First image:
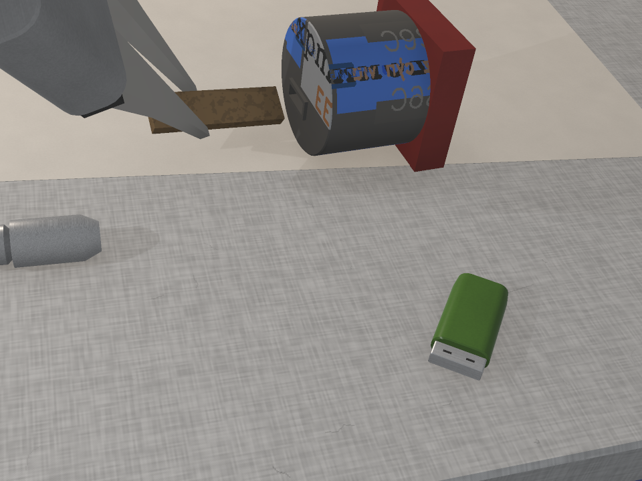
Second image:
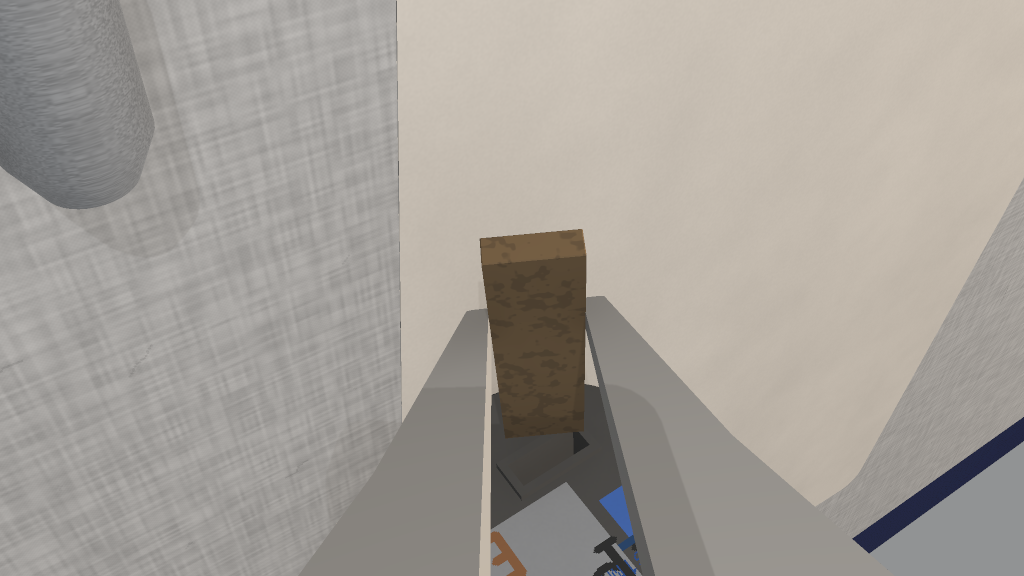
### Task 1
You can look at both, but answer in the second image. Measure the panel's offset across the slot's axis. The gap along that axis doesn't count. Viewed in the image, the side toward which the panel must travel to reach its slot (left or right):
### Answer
Right
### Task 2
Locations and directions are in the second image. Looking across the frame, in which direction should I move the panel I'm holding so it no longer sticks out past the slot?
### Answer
To the right.
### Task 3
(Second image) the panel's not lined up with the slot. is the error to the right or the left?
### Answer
to the left
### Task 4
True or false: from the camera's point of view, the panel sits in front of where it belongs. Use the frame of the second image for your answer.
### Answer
False
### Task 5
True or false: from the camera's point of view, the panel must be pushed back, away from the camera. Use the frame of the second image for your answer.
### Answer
False
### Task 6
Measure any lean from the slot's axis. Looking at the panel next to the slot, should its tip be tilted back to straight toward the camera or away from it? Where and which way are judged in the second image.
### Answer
Its tip should be tilted back toward the camera.
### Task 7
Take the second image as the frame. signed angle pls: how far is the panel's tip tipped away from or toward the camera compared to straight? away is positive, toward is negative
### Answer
+6°
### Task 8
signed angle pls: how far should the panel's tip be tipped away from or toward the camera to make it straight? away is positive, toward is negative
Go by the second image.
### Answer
-6°
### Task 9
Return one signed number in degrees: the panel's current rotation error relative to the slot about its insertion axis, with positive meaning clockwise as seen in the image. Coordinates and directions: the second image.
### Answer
30
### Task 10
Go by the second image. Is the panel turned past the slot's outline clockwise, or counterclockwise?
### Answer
clockwise
